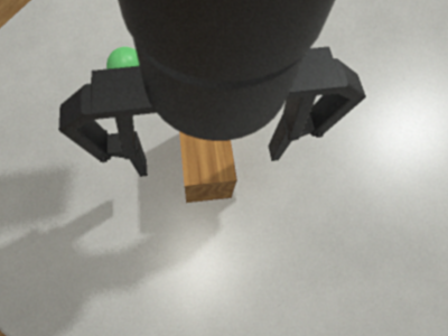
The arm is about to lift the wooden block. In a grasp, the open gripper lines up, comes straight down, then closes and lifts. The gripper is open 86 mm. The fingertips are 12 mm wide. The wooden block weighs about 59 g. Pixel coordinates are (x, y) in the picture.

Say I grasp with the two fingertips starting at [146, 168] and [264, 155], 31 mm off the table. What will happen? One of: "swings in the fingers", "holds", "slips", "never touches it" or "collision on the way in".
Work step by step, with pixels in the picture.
Way in: clear.
The fingers overlap it by 18 mm from their tips.
Width at the pads: 34 mm
Once gripped, the pads press on it head-on.
Weight: about 59 g
Center of mass: [205, 153], 8 mm horizontally from the middle of where it's gripped
The pads can hold that.
Answer: holds
